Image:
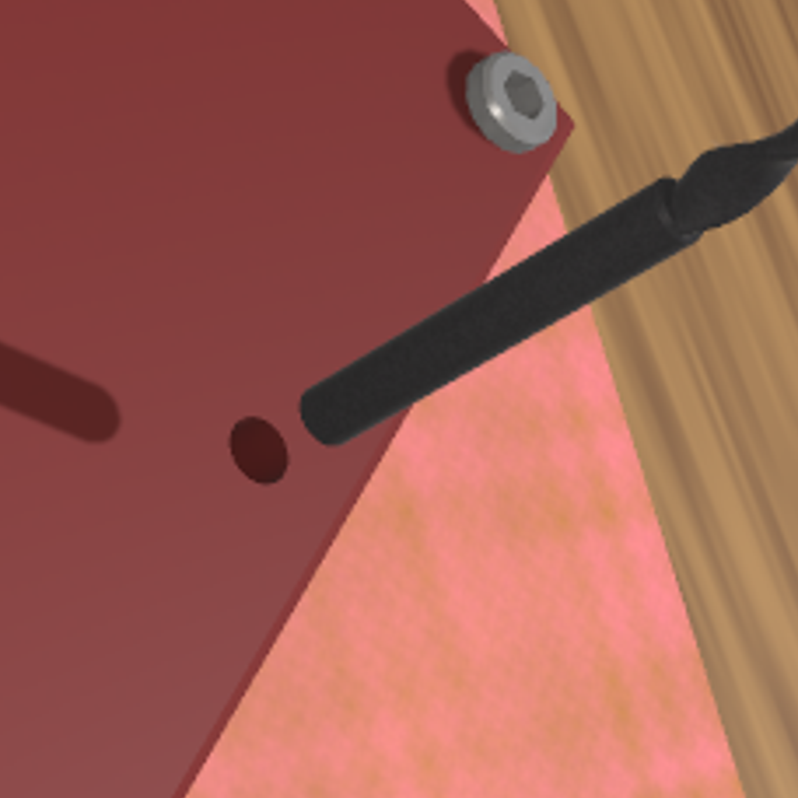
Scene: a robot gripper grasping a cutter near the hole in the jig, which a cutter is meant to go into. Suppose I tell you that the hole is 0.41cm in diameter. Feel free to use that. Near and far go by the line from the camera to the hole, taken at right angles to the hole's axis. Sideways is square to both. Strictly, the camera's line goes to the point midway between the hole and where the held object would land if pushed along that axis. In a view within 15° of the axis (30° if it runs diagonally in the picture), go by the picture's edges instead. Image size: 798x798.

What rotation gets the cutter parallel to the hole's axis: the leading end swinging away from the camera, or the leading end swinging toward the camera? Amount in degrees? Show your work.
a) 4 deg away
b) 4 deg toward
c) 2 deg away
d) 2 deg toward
Leading end at [321, 418]
30 mm back along its center line: [722, 184]
If it were straight, that would be at [712, 214]
The difference has a component of 23.3 px away from the camera
At about 12.59 px/mm, that's 23.3 / 12.59 = 1.9 mm
Its tail end leans asin(1.9 / 30) = 4° that way, so its leading end points toward the camera
Answer: a
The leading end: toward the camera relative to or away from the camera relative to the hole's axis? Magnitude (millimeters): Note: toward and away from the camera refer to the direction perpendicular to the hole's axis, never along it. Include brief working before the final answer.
Leading end at [321, 418], hole at [259, 450]
Gap along the axis ≈ 8.1 mm
Pushed straight in, it lands at [232, 465]
Its miss has a component of 30.2 px toward the camera
Scale that way ≈ 13.31 px/mm
Offset = 30.2 / 13.31 = 2.3 mm
Answer: Toward, 2.3 mm
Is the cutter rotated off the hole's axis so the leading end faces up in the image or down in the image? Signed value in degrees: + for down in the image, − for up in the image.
2
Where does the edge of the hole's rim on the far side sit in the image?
[282, 438]
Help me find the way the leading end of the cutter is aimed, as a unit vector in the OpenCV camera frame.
[-0.74, 0.34, 0.59]
